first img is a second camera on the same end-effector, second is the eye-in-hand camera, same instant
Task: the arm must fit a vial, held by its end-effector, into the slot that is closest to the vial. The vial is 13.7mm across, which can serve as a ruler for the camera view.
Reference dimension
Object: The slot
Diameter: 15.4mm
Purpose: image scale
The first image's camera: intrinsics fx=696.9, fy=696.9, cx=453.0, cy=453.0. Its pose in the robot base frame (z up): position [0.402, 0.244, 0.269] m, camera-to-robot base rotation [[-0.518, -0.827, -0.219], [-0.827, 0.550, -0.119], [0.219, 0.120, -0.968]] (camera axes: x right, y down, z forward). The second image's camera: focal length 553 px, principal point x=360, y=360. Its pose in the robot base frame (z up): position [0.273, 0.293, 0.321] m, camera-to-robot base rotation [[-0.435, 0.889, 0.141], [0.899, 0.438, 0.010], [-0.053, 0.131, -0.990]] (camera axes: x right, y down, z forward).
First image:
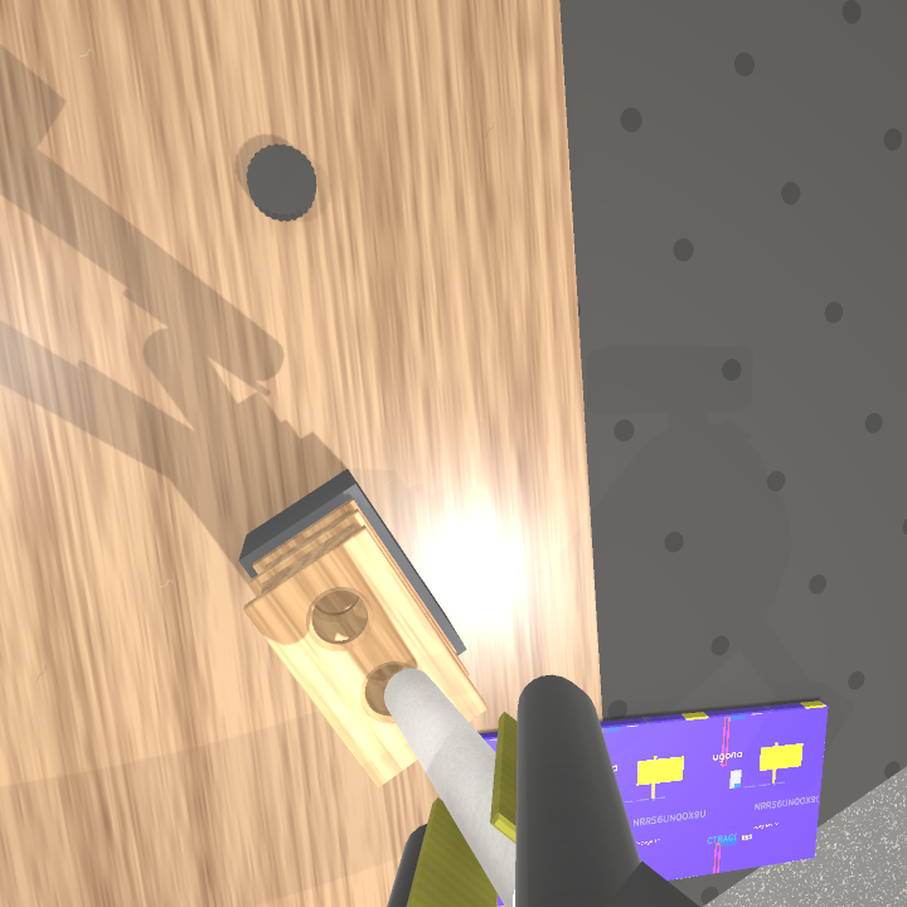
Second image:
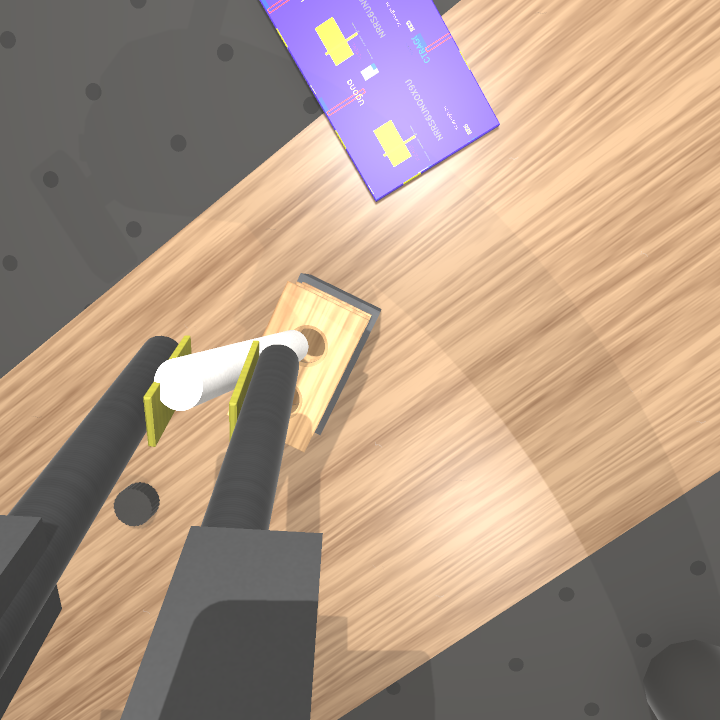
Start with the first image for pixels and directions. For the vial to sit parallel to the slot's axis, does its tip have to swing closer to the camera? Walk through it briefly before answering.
If it were straight, the vial would be seen about 27° from end-on
It's seen about 22° from end-on
Its tail end leans 27 - 22 = 5° closer to the camera, so its tip points farther from the camera
Answer: Yes

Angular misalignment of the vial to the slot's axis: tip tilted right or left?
Left

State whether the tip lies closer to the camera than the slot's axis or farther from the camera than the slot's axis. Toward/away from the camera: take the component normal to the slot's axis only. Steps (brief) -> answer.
Tip at x=408, y=692, slot at x=392, y=692
Gap along the axis ≈ 8.1 mm
Pushed straight in, it lands at x=403, y=679
Its miss has a component of 8.0 px closer to the camera
Scale that way ≈ 3.3 px/mm
Offset = 8.0 / 3.3 = 2.4 mm
Answer: Closer
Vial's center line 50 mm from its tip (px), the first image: x=465, y=770
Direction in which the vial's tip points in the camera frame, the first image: [-0.29, 0.01, 0.96]
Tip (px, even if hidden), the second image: x=293, y=346
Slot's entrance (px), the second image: x=307, y=346
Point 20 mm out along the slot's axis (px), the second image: x=299, y=351
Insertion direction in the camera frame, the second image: [0.05, -0.13, 0.99]
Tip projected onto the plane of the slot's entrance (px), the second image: x=296, y=344

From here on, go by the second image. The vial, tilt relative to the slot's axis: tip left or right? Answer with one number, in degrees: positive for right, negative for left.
+9

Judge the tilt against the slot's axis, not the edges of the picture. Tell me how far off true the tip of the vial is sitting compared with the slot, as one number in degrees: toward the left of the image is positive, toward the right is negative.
-9°
